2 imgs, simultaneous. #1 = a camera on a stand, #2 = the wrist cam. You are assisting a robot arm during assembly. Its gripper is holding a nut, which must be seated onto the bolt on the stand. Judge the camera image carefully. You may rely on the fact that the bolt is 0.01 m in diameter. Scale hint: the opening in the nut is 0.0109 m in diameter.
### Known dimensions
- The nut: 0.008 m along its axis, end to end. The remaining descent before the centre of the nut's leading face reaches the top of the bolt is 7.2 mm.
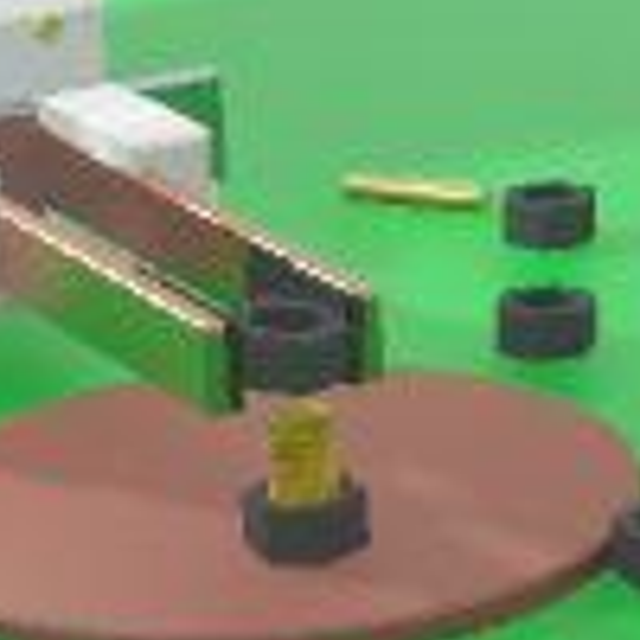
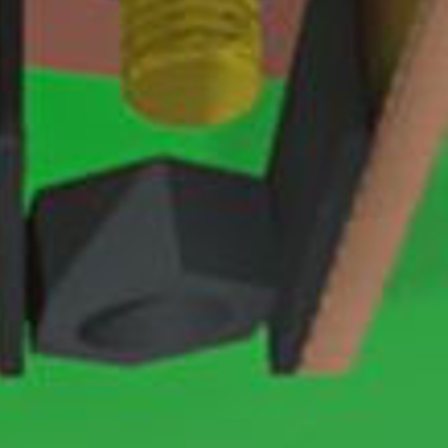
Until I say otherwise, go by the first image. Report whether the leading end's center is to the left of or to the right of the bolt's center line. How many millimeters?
left, 2.0 mm
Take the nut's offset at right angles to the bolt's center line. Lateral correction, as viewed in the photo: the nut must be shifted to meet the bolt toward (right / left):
Right
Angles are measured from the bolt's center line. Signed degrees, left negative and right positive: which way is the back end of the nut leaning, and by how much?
+8°
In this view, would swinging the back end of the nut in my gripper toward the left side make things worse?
No
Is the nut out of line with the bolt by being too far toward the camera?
Yes
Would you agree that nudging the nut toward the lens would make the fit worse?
Yes
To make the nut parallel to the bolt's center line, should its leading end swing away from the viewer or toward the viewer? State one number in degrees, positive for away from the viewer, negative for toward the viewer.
-2
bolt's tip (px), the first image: (298, 410)
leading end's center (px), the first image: (282, 374)
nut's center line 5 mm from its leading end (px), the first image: (284, 342)
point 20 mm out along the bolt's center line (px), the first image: (289, 278)
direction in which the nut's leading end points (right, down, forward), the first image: [-0.12, 0.92, 0.36]
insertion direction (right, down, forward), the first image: [0.01, 0.94, 0.35]
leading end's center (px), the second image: (137, 209)
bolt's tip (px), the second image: (192, 94)
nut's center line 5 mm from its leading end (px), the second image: (147, 275)
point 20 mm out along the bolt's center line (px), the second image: (207, 357)
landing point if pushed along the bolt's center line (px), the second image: (134, 119)
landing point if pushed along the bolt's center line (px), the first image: (285, 422)
